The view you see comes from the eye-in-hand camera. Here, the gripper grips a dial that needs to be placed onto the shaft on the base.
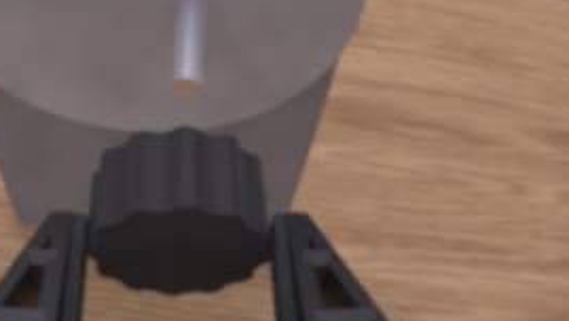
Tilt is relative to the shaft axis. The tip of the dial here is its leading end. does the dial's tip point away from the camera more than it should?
yes
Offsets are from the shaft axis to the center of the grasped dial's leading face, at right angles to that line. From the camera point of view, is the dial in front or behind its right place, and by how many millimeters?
In front, 2 mm
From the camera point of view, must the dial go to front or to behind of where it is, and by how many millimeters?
To behind, 2 mm
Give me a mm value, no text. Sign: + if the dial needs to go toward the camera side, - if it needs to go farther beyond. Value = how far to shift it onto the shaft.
-2
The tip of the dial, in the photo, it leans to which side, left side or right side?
left
